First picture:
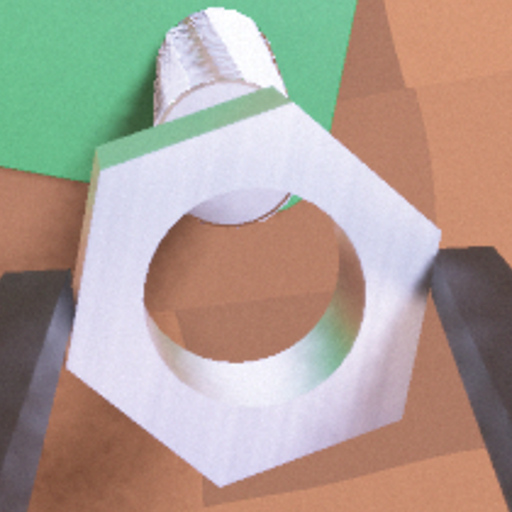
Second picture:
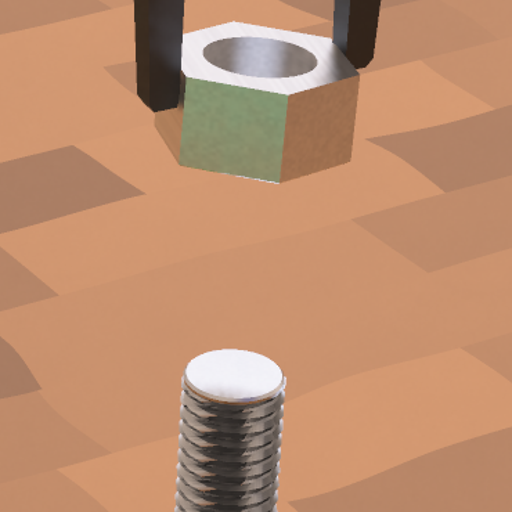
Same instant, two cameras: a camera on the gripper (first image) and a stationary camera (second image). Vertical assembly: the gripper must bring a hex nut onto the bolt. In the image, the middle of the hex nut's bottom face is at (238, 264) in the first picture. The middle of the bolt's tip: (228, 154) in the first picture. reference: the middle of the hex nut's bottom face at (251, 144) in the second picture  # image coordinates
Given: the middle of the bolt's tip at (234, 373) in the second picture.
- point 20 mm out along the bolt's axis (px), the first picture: (232, 187)
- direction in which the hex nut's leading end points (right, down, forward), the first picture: [-0.18, -0.24, 0.96]
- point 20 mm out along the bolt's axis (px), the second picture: (239, 280)
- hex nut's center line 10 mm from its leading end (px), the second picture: (256, 93)
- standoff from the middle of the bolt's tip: 49 mm
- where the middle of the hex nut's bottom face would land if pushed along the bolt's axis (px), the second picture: (237, 378)
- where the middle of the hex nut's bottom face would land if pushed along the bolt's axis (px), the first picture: (226, 169)

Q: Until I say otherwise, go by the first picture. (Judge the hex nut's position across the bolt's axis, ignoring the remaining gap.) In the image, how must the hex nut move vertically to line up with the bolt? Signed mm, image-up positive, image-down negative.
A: +2 mm

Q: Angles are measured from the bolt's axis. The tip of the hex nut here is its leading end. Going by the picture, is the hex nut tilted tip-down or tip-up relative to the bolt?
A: tip-down

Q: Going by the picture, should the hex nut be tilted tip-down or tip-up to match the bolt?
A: tip-up
